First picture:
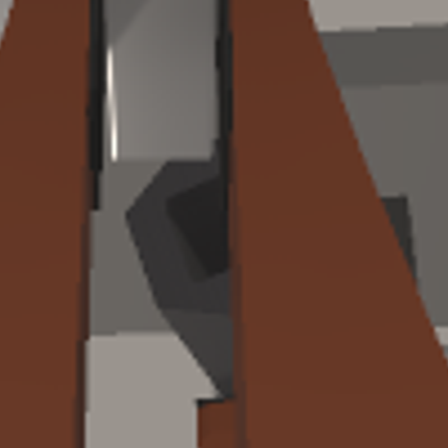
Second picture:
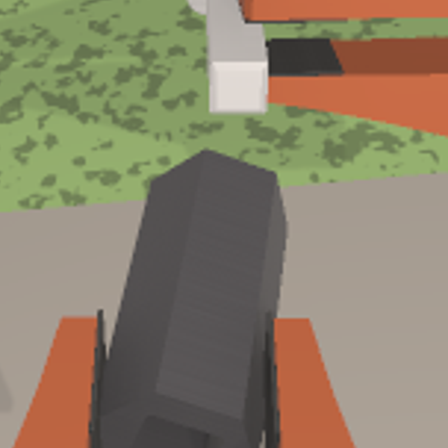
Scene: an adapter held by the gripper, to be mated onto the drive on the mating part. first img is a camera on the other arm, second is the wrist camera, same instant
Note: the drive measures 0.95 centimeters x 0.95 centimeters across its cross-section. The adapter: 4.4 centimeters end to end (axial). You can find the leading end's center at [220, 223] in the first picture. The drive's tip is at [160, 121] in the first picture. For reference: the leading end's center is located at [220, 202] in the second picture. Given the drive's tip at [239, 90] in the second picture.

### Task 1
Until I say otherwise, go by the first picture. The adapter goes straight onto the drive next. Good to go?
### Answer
Not yet. Swing the adapter's rear end 13° left and 9° toward the camera, pivoting on its leading end. Turn it 19° counterclockwise, as seen from its rear end. Shift the adapter 6.2 mm left and 3.8 mm toward the camera. Then push it straight on.
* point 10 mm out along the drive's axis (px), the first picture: [160, 176]
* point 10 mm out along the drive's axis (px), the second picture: [241, 117]
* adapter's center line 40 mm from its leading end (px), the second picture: [179, 421]
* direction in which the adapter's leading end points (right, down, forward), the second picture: [0.16, -0.67, 0.72]
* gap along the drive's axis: 25.8 mm
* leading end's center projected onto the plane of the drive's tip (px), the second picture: [216, 125]
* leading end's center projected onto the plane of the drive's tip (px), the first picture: [226, 88]
